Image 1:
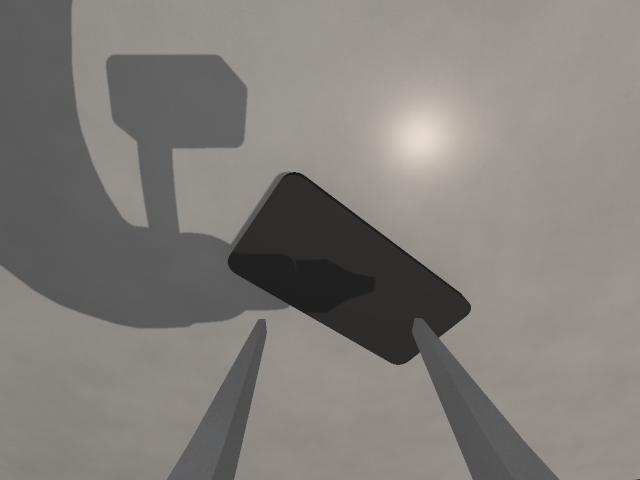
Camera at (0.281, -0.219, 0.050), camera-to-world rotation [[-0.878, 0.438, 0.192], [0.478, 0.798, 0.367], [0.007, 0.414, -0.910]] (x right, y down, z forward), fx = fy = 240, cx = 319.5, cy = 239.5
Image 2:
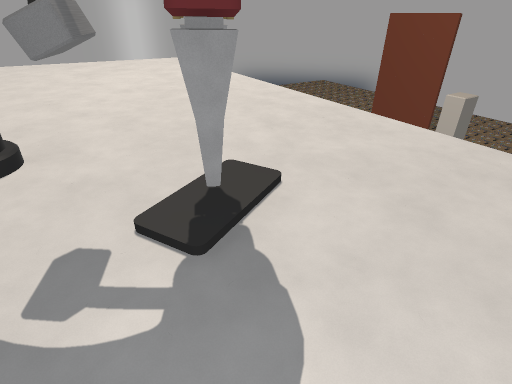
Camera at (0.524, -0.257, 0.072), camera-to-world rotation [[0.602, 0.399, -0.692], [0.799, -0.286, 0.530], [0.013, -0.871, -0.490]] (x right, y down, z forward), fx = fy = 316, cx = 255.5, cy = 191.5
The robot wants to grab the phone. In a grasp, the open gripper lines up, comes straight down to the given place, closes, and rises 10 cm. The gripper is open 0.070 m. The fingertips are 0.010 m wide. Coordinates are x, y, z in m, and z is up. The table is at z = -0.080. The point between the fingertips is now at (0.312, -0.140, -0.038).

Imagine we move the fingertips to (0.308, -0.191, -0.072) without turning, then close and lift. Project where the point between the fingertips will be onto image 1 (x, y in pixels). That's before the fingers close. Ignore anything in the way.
(297, 209)

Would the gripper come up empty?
Yes

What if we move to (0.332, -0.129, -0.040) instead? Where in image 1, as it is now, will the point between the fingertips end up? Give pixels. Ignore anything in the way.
(315, 351)

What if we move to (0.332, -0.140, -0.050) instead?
(305, 322)

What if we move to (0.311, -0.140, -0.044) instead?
(341, 314)
